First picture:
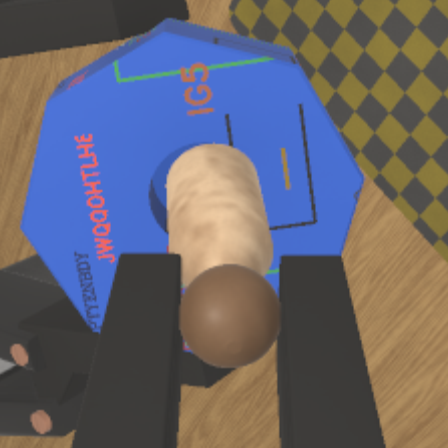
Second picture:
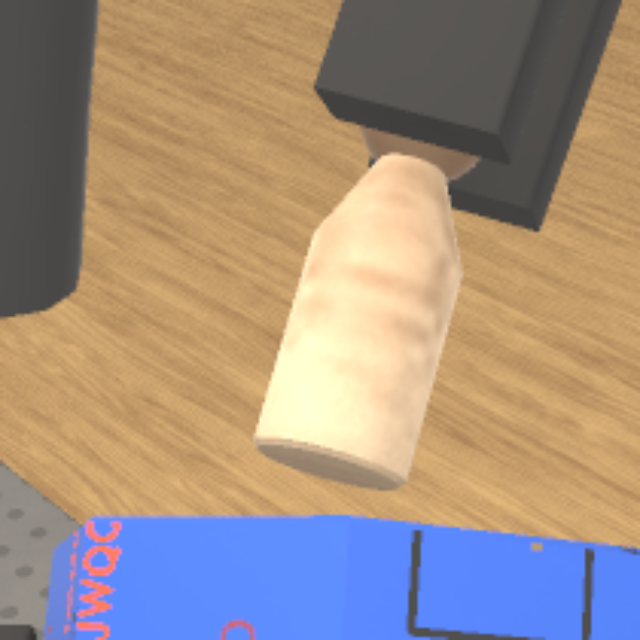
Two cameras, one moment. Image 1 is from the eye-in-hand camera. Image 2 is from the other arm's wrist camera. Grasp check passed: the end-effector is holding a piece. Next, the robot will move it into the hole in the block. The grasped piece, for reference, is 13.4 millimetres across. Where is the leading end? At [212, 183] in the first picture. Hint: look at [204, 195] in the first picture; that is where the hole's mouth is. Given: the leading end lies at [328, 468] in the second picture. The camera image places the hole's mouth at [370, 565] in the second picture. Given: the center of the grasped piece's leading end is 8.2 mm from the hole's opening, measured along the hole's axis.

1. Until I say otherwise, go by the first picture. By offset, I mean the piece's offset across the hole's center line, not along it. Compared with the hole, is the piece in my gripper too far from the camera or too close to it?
It's too close to the camera.
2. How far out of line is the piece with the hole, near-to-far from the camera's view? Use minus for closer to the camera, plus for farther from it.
-4.5 mm
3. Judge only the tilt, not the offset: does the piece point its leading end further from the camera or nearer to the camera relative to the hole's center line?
nearer
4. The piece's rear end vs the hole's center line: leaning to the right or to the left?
right
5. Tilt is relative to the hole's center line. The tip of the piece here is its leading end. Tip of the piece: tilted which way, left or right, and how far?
3° to the left
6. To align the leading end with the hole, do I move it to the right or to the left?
left
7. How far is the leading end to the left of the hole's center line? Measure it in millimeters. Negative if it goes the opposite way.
-1.2
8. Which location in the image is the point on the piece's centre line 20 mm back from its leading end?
[222, 257]
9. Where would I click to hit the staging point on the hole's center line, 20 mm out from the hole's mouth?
[205, 241]
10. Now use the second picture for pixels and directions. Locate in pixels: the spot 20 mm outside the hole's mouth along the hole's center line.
[387, 329]
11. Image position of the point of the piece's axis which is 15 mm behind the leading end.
[374, 302]
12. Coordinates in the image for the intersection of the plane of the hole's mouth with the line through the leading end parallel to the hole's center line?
[320, 564]
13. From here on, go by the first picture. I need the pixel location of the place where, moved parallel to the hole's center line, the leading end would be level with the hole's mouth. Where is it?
[211, 167]
